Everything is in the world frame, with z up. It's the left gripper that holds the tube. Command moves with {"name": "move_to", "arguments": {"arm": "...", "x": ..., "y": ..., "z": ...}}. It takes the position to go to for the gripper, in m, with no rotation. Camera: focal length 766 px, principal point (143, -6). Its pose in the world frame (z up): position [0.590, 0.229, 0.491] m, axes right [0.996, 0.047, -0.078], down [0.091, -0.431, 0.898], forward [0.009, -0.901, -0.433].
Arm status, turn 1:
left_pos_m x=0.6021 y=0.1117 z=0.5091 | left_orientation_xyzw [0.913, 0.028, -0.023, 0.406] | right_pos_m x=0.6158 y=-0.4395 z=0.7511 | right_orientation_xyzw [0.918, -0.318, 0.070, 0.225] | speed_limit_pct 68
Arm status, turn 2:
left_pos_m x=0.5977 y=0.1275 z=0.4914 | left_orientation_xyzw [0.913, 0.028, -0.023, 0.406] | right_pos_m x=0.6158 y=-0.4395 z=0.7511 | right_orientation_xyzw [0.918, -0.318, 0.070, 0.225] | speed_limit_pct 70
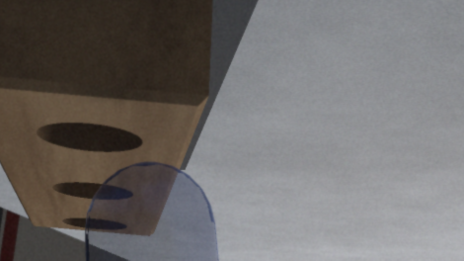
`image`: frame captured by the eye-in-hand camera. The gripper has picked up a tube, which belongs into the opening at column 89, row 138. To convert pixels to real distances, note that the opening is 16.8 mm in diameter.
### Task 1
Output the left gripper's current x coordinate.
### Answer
0.5977 m
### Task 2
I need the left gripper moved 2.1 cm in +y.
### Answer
{"name": "move_to", "arguments": {"arm": "left", "x": 0.5977, "y": 0.1485, "z": 0.4914}}
